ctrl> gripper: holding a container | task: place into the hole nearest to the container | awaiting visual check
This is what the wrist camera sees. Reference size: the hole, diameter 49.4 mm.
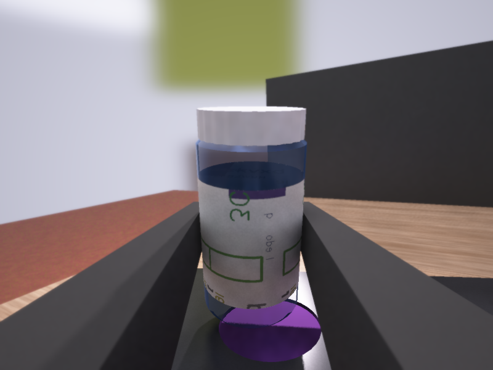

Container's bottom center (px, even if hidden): (251, 294)
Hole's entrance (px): (269, 322)
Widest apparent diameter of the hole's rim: 102 px
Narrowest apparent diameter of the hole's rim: 65 px
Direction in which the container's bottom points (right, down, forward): [0.00, 0.96, 0.29]
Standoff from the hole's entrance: 9.5 mm
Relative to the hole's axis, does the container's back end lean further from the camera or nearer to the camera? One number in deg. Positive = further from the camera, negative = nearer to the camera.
-11
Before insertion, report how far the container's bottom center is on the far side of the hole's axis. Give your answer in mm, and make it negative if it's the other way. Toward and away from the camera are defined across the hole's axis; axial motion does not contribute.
10.3
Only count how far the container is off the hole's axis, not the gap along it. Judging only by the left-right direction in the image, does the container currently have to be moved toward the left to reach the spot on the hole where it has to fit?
No
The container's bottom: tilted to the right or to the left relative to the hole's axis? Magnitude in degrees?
Left, 2 degrees
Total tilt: 11 degrees
